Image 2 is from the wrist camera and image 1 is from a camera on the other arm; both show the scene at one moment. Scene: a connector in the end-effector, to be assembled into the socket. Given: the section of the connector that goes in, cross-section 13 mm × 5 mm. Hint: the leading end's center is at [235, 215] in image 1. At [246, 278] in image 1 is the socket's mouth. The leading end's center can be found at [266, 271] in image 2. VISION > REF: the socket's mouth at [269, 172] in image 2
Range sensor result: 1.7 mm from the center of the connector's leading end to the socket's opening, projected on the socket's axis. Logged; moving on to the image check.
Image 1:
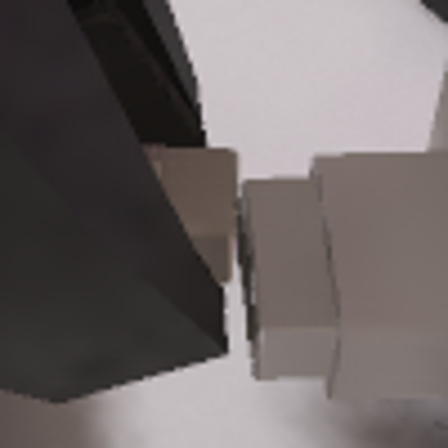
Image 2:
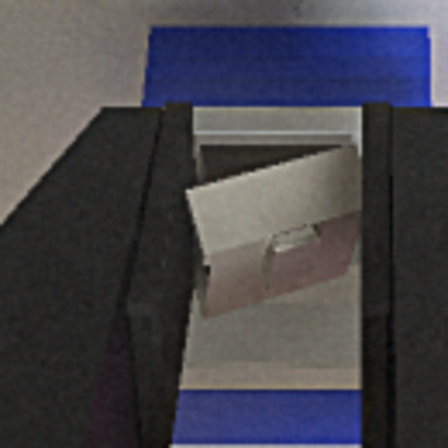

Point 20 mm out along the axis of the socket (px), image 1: [21, 285]
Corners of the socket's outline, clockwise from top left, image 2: [199, 144], [342, 144], [341, 201], [195, 201]
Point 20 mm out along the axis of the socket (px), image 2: [256, 80]
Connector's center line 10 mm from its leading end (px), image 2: [277, 221]
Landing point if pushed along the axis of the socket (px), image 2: [267, 277]
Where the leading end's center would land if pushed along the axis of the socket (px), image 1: [254, 214]

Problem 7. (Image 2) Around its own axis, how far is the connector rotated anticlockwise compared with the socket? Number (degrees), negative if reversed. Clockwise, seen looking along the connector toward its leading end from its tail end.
20

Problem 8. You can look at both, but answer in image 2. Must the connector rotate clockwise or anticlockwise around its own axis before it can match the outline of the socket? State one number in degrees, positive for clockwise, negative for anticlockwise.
20

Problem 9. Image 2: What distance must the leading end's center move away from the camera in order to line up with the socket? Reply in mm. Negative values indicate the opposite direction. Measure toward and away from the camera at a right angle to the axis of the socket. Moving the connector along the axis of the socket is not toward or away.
9.2

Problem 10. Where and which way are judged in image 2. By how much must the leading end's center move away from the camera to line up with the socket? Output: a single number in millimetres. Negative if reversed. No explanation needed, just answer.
9.2

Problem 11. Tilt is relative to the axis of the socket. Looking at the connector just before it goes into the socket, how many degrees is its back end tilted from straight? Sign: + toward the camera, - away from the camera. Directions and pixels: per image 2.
-3°

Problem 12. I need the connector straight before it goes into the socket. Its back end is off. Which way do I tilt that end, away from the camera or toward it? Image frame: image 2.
Toward the camera.

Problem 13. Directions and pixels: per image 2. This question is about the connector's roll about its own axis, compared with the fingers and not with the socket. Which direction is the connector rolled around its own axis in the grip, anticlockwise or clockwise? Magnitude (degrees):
Anticlockwise, 20 degrees
